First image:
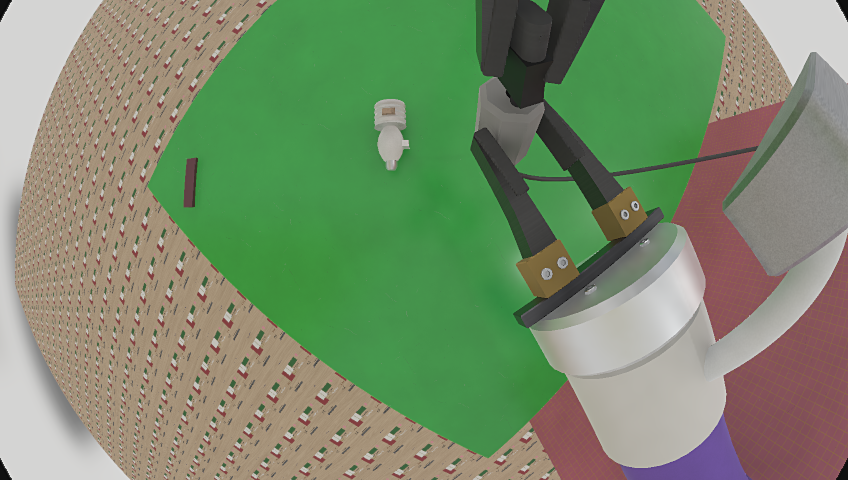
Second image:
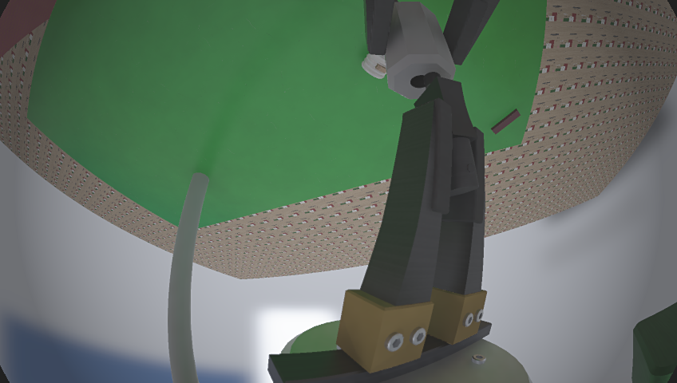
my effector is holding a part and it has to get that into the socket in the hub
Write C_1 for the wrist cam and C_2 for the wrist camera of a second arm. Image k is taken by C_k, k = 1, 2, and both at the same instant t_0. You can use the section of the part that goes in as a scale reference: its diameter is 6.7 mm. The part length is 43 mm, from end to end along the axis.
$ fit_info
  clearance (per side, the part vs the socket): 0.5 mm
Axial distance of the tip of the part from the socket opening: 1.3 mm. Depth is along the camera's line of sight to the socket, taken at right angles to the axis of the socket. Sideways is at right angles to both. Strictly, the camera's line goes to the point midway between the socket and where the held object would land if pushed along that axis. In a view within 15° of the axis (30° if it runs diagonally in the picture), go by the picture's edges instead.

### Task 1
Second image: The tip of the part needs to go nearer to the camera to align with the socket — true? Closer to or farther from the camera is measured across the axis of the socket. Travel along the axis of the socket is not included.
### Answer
no
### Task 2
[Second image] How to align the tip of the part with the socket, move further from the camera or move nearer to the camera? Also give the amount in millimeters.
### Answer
further, 3 mm
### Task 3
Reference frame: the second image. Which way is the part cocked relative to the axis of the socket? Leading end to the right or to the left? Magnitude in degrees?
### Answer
left, 3 degrees
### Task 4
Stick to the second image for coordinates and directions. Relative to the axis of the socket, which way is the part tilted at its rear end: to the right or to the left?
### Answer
right
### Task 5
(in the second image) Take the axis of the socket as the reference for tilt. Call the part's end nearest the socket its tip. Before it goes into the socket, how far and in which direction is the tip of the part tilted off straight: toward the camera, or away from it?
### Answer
4° toward the camera
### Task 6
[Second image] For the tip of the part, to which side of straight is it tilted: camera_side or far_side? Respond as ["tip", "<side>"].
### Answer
["tip", "camera_side"]
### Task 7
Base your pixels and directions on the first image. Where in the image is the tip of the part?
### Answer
(518, 101)
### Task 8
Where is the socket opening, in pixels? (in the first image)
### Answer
(515, 93)
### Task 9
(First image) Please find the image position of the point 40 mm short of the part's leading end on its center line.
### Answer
(528, 17)
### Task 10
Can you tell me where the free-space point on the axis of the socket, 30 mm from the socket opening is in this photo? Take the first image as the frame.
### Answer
(528, 35)
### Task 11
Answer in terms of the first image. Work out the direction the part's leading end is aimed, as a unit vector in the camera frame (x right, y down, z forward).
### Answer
[0.16, 0.25, 0.96]
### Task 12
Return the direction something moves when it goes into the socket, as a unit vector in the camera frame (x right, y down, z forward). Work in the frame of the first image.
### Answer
[0.08, 0.26, 0.96]
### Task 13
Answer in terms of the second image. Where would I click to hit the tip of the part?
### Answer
(431, 77)
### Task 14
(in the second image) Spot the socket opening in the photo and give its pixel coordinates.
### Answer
(420, 81)
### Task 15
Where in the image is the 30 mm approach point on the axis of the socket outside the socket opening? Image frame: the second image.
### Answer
(431, 153)
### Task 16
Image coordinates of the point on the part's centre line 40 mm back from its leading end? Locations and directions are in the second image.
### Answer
(456, 183)
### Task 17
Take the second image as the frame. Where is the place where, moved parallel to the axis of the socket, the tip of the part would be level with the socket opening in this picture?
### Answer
(431, 74)
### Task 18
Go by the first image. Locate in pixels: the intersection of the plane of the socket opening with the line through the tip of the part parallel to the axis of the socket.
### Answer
(517, 103)
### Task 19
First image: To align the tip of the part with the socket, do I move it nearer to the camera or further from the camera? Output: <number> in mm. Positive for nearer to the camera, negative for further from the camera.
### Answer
-5
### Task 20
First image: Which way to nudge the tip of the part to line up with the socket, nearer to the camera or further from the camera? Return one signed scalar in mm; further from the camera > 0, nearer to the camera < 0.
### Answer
+5
